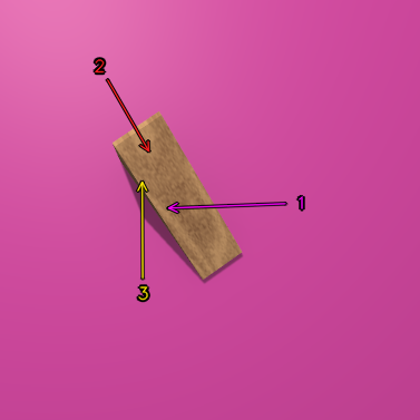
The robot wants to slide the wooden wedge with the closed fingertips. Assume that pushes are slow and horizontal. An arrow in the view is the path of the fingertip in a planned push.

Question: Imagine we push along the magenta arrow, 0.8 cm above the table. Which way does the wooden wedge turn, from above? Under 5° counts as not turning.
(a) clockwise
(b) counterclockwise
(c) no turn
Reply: a
